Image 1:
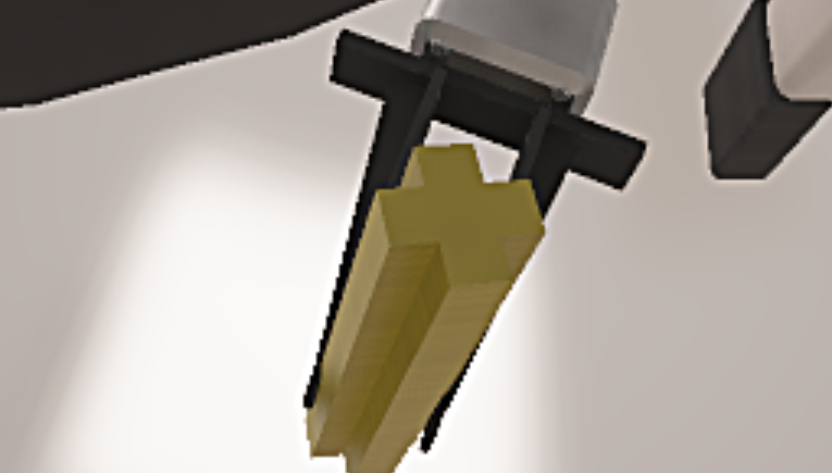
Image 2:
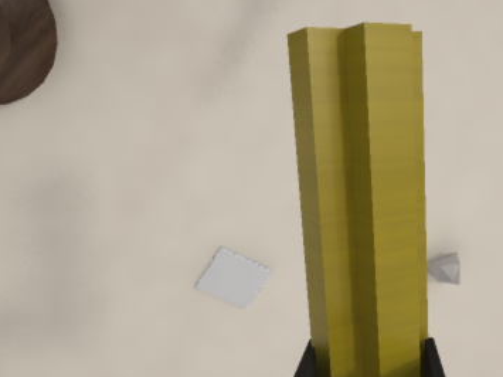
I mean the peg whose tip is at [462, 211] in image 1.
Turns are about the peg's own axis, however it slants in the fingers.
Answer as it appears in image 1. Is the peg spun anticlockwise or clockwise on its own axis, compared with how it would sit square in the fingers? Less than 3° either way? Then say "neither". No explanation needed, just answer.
Anticlockwise
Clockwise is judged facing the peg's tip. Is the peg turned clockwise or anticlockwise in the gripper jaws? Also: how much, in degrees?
Anticlockwise, 30.6°
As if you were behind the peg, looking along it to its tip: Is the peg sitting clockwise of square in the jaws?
Yes
